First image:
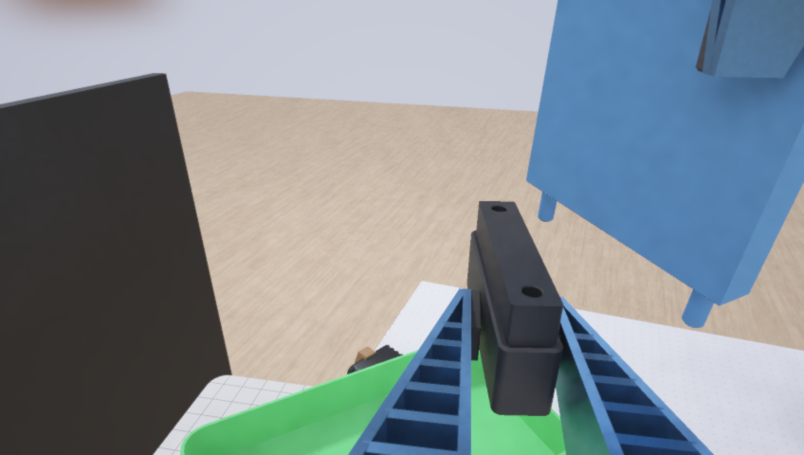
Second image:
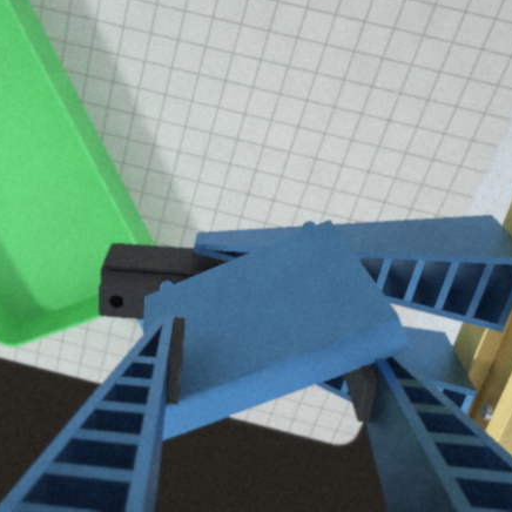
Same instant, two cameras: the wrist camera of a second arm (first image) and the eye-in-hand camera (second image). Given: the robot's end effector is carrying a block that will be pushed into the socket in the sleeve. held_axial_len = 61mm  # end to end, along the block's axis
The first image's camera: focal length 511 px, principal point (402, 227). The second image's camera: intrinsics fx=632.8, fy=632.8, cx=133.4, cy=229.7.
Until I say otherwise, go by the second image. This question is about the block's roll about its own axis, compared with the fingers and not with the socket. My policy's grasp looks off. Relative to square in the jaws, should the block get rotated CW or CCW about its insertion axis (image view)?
CW
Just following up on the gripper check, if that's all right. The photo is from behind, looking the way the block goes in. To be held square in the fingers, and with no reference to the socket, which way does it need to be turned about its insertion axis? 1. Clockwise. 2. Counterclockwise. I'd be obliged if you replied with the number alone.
1
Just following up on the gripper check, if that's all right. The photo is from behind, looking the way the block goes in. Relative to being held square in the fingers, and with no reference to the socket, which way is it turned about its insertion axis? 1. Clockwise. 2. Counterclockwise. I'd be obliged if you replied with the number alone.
2
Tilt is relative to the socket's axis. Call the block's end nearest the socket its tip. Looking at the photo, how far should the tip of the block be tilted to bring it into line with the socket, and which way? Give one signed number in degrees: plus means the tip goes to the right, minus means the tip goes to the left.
5°
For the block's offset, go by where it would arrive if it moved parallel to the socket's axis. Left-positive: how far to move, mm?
13.8 mm
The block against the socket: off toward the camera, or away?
toward the camera
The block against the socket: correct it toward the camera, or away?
away
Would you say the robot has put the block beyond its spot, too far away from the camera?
No
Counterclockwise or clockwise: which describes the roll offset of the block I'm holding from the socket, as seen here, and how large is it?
Counterclockwise, 27°.
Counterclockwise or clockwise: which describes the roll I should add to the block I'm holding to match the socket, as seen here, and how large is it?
Clockwise, 27°.
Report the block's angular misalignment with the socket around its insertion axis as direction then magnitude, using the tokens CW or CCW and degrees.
CCW 27
